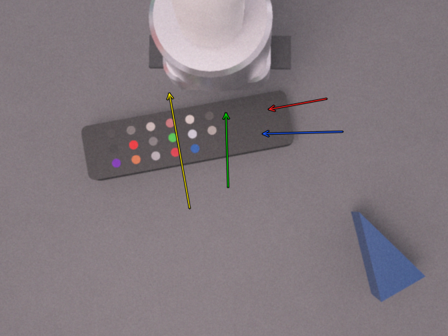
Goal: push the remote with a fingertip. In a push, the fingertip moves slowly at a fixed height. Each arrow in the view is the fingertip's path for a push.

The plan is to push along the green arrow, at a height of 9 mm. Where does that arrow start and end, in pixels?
From [228, 187] to [225, 113]

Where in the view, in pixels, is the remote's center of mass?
[188, 136]

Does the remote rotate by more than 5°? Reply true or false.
true
